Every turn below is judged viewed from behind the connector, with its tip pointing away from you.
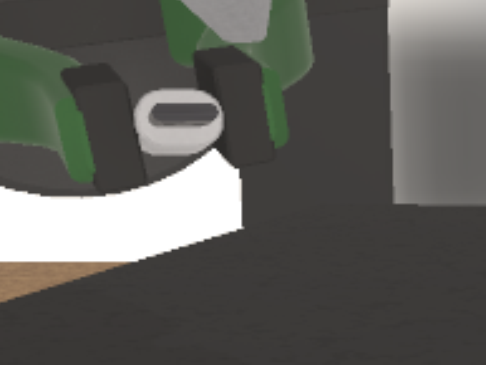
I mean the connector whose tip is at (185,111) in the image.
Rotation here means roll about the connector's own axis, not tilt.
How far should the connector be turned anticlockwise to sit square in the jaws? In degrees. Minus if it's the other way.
-10
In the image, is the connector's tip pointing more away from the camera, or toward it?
Toward
